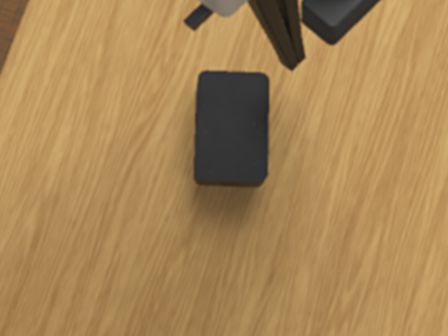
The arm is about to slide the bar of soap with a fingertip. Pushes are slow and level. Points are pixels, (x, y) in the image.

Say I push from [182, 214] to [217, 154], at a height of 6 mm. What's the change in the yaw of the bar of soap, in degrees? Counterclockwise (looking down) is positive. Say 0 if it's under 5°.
0

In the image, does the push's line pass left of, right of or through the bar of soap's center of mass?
Through it

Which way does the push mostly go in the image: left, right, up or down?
up
